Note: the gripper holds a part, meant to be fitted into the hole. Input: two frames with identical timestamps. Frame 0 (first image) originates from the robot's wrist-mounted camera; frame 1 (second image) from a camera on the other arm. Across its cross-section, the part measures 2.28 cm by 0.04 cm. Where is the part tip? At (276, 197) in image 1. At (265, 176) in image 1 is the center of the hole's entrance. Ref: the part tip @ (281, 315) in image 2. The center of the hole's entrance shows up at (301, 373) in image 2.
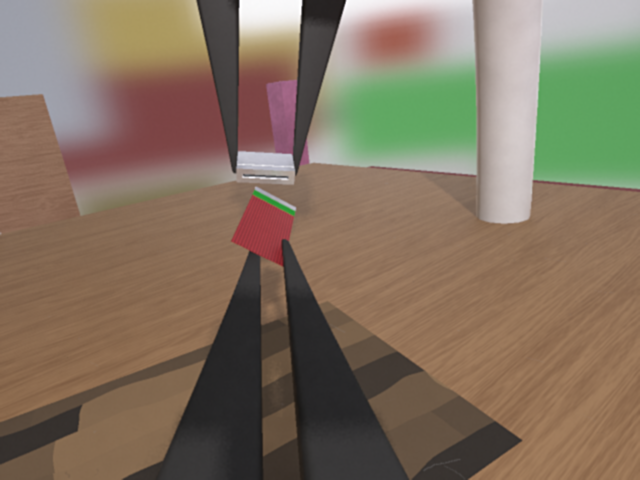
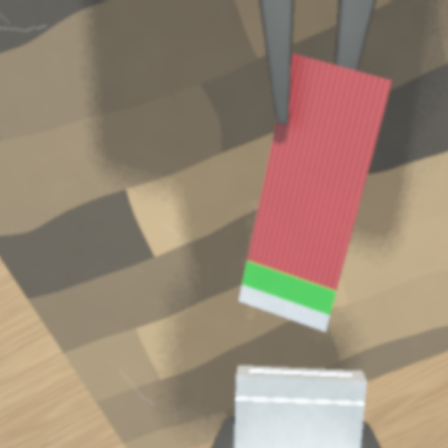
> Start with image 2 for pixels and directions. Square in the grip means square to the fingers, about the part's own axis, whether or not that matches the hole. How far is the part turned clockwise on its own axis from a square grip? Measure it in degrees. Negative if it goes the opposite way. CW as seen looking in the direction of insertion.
24
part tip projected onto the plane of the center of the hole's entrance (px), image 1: (275, 186)
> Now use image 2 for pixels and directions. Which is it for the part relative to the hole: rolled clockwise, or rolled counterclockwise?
clockwise
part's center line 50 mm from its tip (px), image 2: (334, 92)
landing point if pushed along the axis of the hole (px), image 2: (279, 365)
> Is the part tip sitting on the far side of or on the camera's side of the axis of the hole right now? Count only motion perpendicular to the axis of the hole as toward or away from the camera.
far side
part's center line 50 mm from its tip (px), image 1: (259, 247)
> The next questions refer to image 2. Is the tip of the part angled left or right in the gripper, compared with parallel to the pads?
left
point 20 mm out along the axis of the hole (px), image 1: (266, 194)
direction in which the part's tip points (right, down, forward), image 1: [0.05, -0.49, 0.87]
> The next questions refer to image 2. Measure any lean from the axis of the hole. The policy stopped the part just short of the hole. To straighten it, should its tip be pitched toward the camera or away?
Its tip should be pitched toward the camera.
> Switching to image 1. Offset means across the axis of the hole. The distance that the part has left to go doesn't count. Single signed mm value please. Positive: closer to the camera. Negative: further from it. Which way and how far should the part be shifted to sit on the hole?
6
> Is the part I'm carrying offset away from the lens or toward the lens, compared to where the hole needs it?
It's offset away from the lens.
